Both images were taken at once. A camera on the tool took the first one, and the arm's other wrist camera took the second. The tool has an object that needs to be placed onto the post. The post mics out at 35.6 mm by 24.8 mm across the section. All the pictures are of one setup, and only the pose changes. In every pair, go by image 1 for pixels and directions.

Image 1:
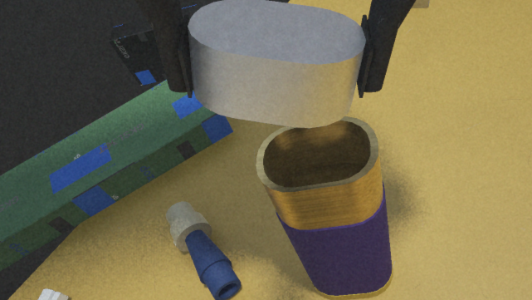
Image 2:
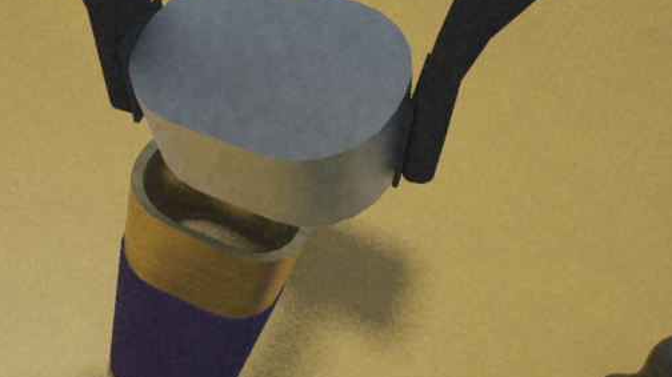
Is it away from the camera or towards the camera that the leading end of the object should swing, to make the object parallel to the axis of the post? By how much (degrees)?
away, 7 degrees
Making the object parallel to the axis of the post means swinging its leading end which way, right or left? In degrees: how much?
right, 20 degrees
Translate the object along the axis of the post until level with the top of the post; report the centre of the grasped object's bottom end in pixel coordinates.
(293, 146)

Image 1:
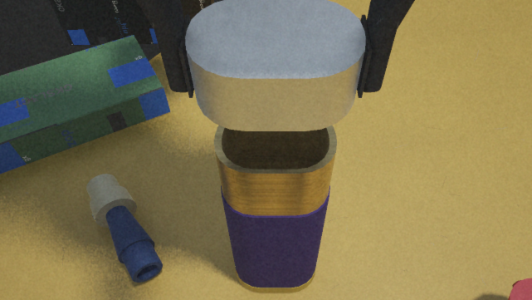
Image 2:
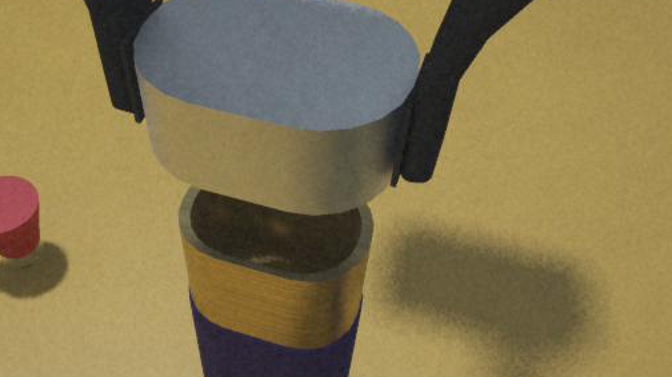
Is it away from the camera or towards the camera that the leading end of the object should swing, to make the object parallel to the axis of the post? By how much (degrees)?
0 degrees
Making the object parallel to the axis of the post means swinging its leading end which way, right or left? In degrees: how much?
0 degrees
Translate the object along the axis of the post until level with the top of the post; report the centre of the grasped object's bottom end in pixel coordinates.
(275, 139)

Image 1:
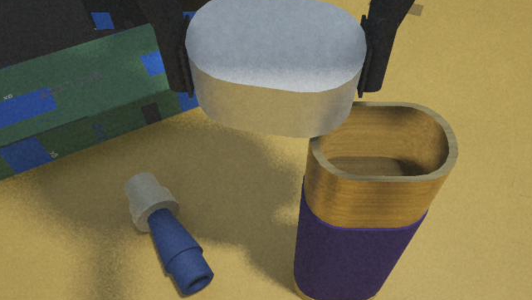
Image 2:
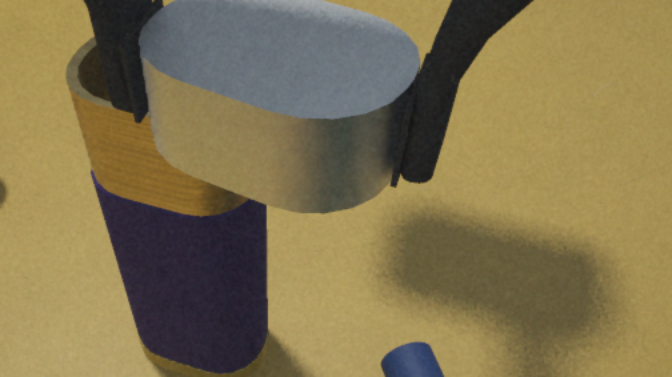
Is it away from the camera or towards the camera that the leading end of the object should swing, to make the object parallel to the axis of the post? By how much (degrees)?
towards, 4 degrees
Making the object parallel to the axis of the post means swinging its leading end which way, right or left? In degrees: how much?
right, 2 degrees
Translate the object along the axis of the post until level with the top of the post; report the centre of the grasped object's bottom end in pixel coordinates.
(274, 97)

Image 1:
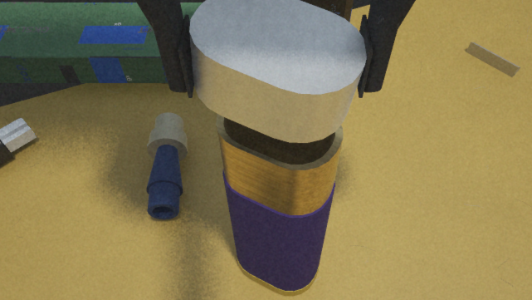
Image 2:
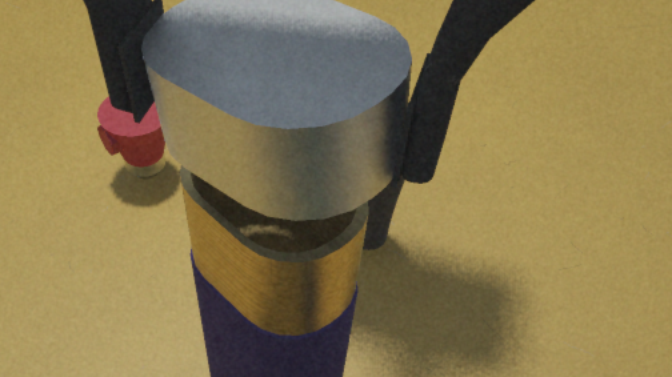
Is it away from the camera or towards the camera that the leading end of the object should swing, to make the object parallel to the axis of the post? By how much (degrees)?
towards, 2 degrees
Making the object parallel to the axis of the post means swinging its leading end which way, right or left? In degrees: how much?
right, 6 degrees
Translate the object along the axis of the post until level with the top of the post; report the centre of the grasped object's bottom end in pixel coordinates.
(272, 122)

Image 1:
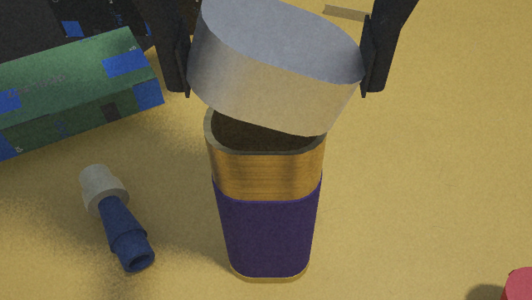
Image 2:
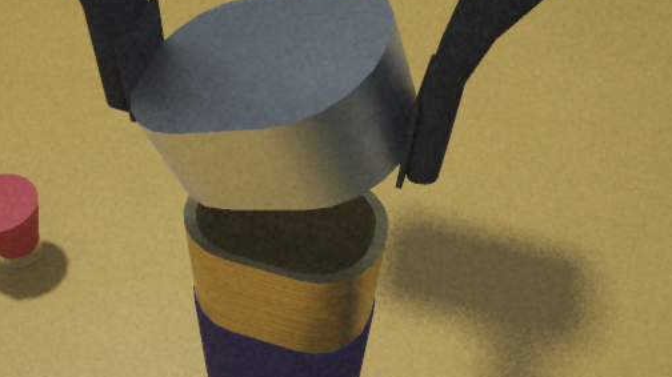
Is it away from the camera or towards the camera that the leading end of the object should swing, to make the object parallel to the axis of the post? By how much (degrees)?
away, 6 degrees
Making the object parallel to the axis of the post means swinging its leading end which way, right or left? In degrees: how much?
right, 21 degrees
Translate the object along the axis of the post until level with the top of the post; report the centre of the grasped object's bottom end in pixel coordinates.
(265, 129)
